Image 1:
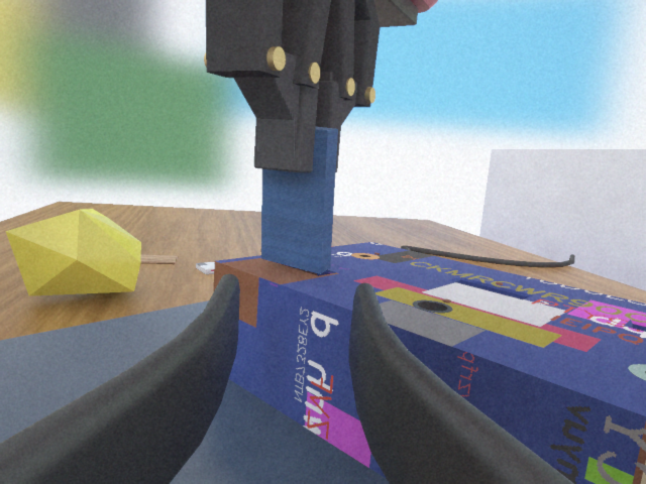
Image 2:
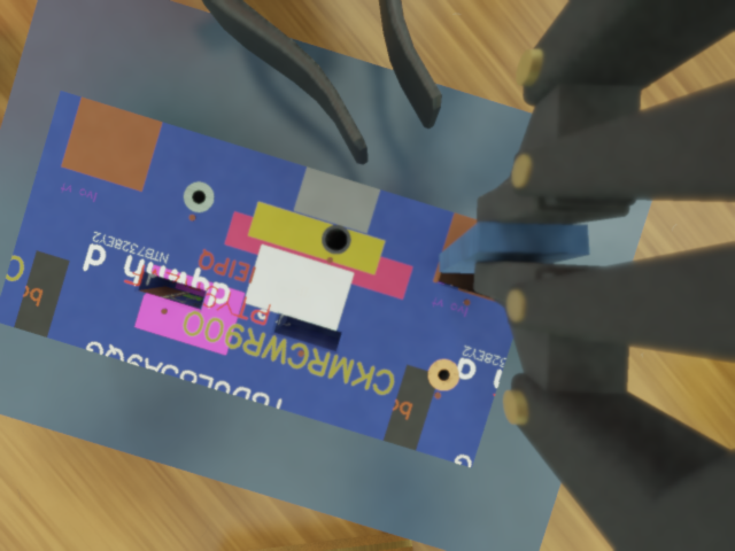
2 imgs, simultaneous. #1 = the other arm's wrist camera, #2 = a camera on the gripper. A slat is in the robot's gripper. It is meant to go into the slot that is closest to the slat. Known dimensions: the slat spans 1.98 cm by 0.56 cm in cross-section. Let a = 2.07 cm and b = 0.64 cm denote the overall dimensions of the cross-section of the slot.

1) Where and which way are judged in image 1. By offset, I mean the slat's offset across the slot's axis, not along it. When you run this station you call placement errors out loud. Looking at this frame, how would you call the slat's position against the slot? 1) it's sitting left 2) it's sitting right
1
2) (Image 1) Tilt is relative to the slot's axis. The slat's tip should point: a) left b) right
a
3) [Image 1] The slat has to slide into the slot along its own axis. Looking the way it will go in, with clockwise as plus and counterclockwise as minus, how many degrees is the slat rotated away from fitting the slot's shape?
-15°
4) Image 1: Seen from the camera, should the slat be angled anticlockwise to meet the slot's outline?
No
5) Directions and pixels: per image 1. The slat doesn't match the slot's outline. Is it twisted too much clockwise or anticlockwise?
anticlockwise
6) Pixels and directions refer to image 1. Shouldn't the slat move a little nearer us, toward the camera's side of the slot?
No
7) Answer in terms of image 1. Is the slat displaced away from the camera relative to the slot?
No
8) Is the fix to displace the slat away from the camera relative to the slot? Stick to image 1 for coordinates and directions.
Yes
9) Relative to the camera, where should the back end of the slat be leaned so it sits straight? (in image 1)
Away from the camera
